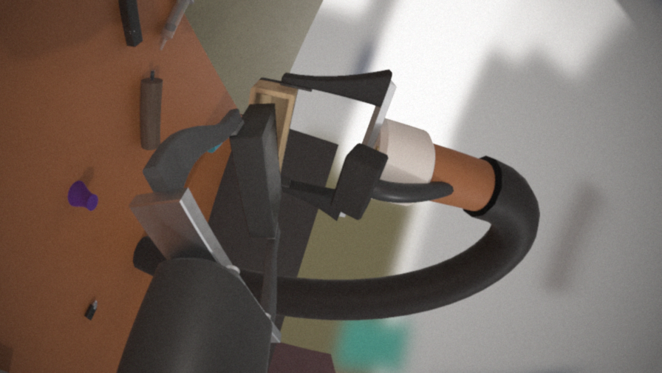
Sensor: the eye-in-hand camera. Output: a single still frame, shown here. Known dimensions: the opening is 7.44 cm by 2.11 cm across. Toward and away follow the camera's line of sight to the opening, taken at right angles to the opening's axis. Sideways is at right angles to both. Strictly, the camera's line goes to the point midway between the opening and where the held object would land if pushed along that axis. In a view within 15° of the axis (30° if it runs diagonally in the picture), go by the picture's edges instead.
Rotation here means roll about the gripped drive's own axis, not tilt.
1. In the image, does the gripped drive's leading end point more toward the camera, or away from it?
away
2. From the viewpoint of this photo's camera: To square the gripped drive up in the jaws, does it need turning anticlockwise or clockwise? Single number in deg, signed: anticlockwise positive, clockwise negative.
10.0
